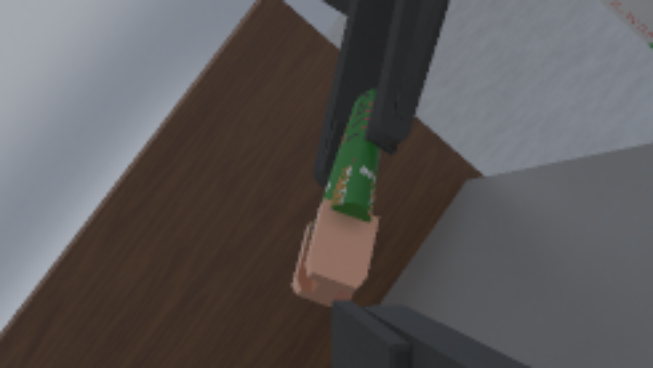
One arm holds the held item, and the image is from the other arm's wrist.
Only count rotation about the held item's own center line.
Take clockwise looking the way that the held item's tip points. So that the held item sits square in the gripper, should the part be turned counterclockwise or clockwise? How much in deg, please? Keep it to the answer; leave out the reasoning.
16° counterclockwise
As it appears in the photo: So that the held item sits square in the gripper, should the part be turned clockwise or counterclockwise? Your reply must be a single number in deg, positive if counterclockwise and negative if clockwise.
-16
